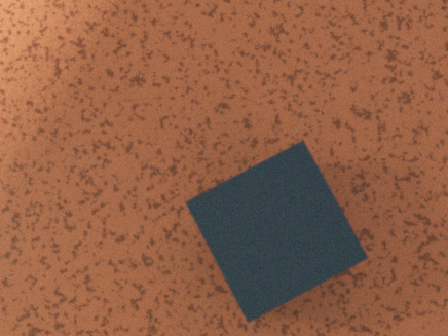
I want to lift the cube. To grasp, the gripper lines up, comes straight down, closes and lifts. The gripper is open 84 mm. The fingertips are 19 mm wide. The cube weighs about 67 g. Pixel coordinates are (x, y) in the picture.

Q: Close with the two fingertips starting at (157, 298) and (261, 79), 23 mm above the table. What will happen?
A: It slips out as the fingers close.
